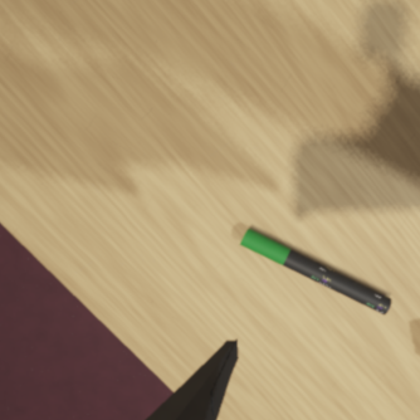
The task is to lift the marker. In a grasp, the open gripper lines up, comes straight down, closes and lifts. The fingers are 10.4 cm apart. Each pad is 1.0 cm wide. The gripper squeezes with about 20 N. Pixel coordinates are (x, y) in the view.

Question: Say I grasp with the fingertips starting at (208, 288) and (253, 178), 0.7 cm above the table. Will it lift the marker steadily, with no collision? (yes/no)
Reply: no
